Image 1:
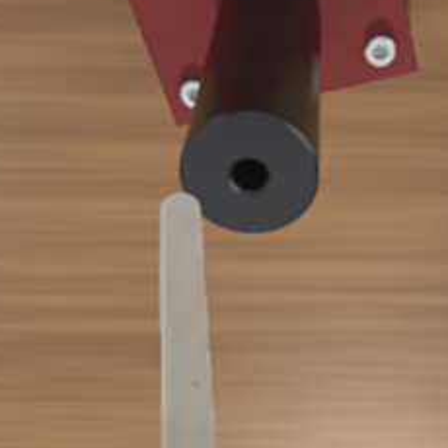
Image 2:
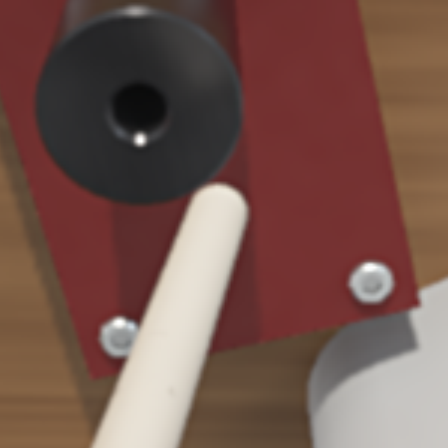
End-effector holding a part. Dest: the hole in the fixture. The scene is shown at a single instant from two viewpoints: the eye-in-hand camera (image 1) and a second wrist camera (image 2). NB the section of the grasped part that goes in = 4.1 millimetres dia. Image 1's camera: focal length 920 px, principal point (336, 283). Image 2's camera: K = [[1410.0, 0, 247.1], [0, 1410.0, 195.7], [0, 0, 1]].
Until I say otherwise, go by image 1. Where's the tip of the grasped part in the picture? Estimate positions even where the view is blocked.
(180, 209)

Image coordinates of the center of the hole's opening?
(249, 177)

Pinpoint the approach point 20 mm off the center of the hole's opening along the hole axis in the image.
(236, 277)

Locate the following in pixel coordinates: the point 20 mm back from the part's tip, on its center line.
(184, 332)

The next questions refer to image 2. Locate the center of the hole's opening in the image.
(139, 111)

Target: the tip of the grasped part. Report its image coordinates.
(218, 212)

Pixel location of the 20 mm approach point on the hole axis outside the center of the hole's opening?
(126, 211)

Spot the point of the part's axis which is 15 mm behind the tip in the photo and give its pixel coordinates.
(186, 303)

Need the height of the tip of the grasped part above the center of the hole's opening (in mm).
12 mm

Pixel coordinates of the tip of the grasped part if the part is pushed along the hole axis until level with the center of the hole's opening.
(217, 150)

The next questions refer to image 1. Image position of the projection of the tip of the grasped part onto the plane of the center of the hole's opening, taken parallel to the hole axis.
(194, 152)

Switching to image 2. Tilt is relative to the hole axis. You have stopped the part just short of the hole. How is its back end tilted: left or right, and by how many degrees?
Left, 8°

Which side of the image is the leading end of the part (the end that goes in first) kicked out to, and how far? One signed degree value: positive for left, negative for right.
-8°

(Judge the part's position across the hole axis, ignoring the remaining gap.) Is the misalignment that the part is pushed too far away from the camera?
Yes

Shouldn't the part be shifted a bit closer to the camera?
Yes
